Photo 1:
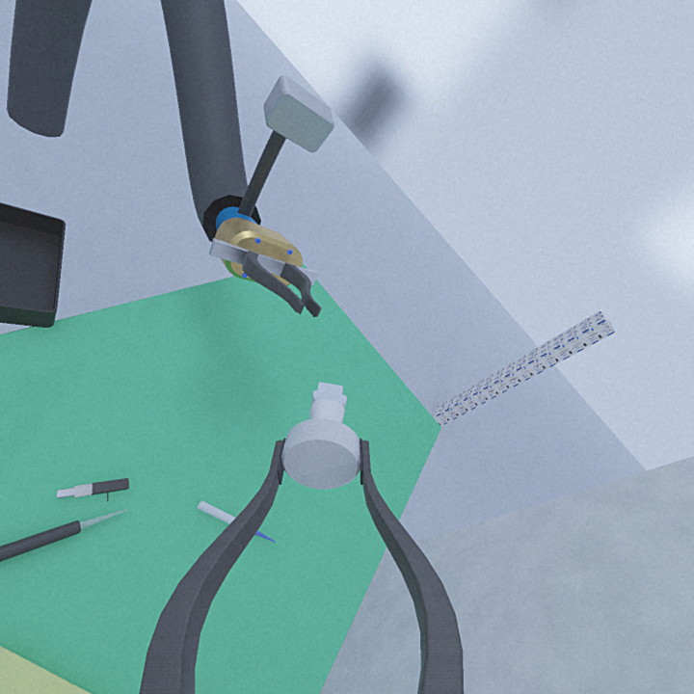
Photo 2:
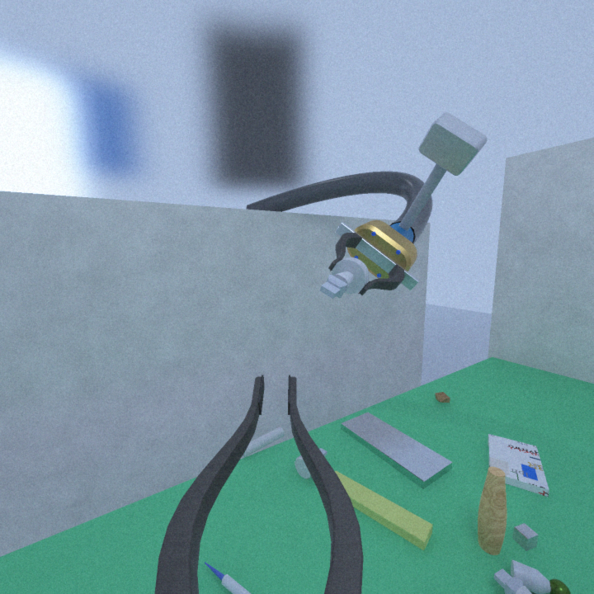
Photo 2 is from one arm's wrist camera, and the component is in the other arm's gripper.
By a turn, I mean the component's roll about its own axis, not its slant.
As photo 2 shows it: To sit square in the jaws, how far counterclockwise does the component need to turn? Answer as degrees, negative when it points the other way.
-11
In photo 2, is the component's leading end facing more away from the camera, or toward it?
toward
